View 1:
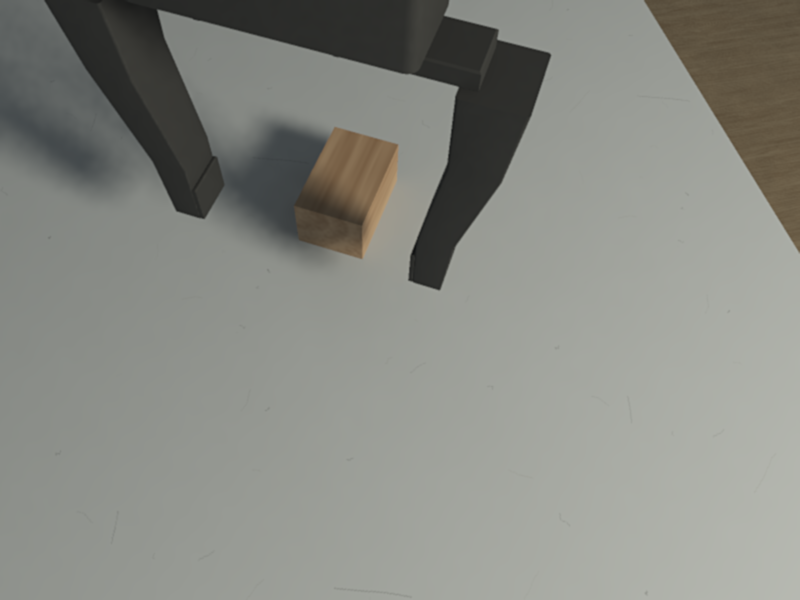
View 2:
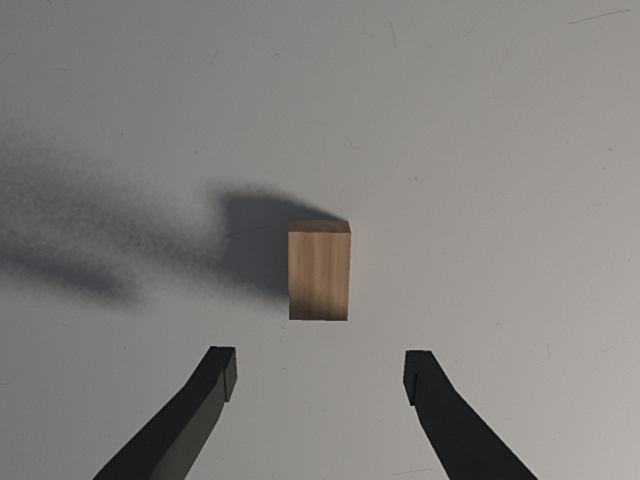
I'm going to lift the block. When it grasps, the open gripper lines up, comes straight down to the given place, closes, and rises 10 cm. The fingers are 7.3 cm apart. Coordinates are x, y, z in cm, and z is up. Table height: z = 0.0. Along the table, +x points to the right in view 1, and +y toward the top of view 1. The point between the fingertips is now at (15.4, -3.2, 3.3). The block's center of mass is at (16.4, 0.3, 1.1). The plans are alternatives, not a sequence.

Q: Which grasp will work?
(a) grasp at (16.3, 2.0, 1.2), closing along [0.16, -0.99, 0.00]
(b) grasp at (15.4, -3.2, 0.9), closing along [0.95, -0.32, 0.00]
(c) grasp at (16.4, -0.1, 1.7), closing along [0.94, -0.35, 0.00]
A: (c)
